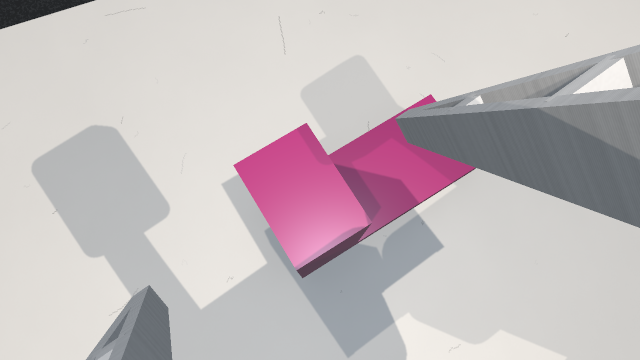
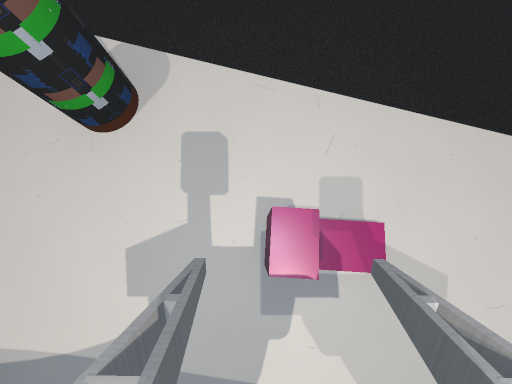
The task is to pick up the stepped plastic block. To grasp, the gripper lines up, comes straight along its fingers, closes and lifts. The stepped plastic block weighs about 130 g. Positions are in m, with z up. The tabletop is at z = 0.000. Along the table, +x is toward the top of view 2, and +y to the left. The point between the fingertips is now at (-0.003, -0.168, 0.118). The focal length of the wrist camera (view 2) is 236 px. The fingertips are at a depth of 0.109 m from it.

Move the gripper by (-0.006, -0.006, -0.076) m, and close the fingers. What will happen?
It's held firmly, and lifts cleanly.

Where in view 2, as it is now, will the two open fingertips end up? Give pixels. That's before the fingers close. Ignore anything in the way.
(232, 262) and (332, 262)
